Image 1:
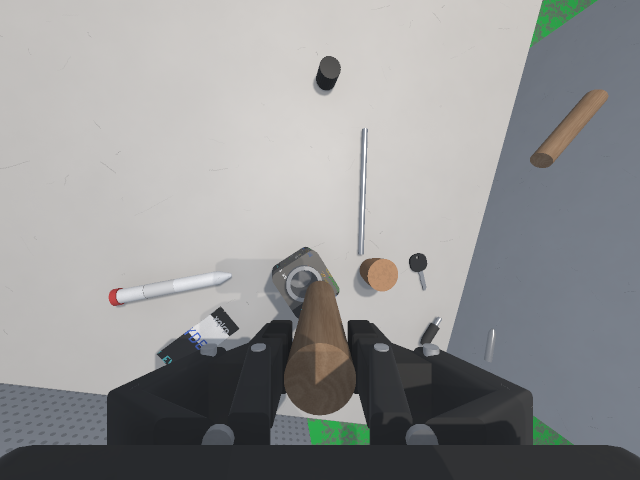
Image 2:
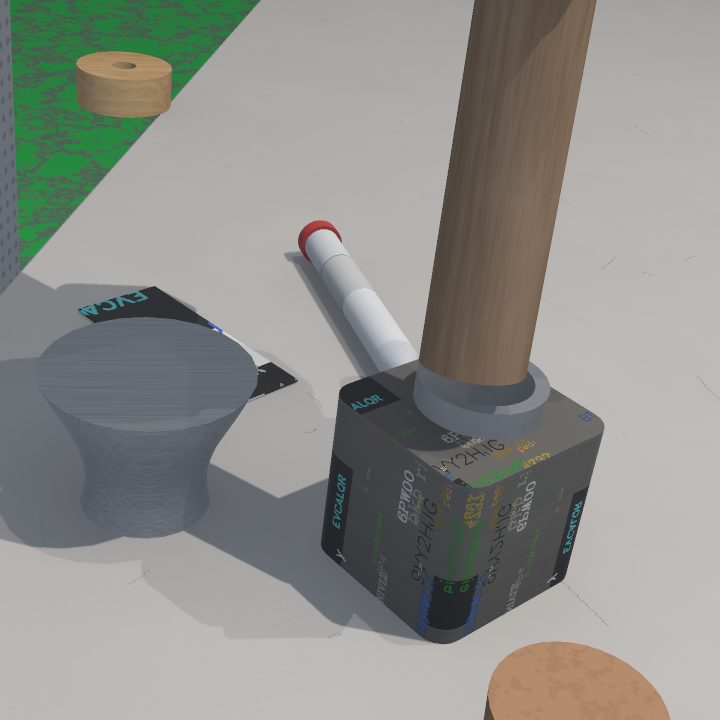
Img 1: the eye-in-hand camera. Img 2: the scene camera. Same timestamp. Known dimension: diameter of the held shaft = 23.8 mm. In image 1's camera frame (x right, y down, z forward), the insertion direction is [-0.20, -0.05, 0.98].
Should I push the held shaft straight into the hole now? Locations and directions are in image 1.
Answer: No. Swing the held shaft's back end 11° right and 3° down in the image, pivoting on its tip. Move the held shaft 11.6 mm left and 7.2 mm up in the image. Then guide it straight in.
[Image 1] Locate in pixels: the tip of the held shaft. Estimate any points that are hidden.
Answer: [319, 294]
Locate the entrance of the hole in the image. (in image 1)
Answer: [304, 284]
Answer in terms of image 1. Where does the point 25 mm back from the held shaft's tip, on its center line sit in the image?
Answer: [319, 302]
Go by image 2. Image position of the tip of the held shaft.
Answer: [472, 366]
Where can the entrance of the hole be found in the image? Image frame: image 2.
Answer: [483, 377]
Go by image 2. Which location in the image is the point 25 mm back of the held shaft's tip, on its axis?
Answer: [491, 255]
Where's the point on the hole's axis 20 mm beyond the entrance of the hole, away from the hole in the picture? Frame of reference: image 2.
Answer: [498, 301]
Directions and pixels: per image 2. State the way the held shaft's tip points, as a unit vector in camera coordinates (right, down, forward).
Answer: [-0.13, 0.94, 0.32]
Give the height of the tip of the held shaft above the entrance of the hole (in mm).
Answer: 10.0
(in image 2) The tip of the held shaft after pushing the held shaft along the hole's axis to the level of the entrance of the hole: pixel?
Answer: [465, 404]
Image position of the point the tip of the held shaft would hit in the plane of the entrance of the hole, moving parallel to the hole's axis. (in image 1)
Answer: [317, 291]
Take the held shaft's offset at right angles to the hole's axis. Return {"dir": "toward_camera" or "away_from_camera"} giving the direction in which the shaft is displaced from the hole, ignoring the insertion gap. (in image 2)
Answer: {"dir": "toward_camera"}
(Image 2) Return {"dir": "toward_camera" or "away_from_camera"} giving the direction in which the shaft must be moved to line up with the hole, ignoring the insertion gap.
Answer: {"dir": "away_from_camera"}
